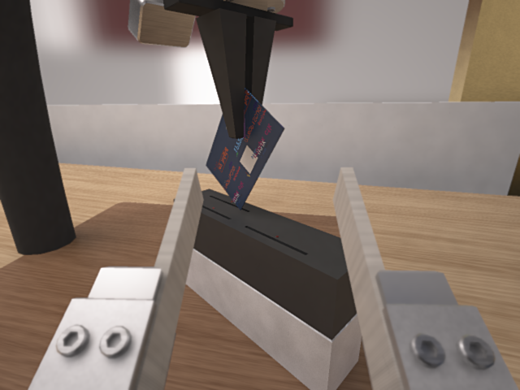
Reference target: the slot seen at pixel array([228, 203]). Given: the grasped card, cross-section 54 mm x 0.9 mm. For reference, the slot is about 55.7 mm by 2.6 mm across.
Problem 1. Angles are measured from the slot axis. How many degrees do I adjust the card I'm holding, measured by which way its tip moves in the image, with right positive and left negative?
18°
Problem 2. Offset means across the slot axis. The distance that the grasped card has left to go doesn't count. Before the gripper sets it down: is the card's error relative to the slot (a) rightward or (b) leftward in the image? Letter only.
b
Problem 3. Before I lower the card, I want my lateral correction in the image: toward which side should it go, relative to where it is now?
The right.
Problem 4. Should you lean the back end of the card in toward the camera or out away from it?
away
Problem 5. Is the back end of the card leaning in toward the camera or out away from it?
toward
